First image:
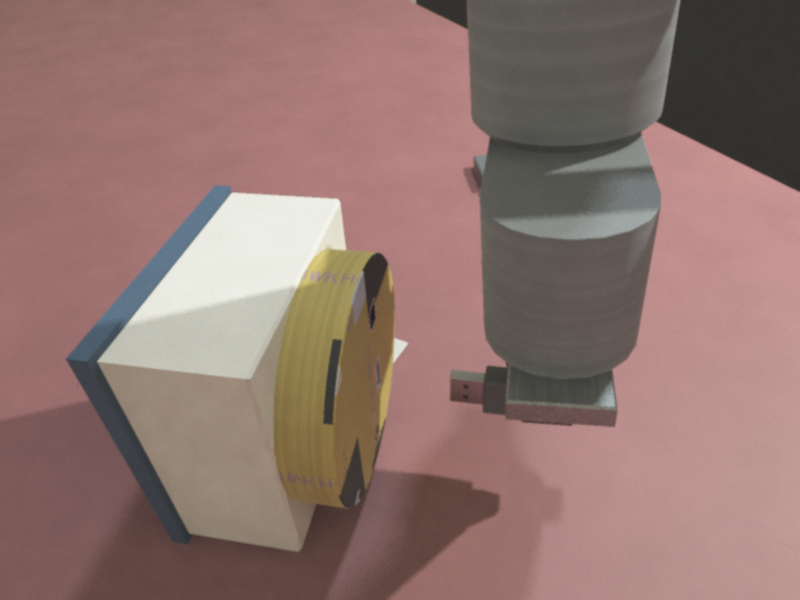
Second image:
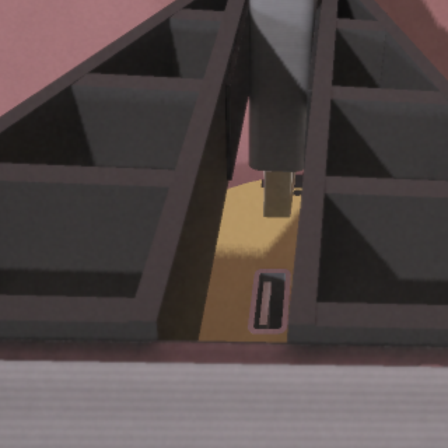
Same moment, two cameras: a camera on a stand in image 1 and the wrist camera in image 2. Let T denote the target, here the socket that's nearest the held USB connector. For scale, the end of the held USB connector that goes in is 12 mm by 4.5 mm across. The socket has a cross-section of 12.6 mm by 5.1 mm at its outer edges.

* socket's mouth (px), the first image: (378, 375)
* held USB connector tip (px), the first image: (450, 385)
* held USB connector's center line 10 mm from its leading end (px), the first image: (478, 388)
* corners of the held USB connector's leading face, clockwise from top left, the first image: (451, 369), (450, 392), (449, 401), (450, 378)
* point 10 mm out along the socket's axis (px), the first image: (404, 378)
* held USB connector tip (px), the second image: (280, 192)
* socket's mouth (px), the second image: (270, 299)
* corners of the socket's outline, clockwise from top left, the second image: (259, 272), (285, 272), (281, 329), (253, 329)
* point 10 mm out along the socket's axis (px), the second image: (271, 262)
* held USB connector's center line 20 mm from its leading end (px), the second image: (283, 99)
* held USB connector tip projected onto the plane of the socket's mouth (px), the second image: (276, 300)
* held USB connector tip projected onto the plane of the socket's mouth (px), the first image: (377, 377)
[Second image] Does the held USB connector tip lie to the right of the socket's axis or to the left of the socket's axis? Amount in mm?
1.2 mm right
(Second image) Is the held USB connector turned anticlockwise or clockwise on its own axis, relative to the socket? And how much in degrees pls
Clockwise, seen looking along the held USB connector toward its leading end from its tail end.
2° clockwise
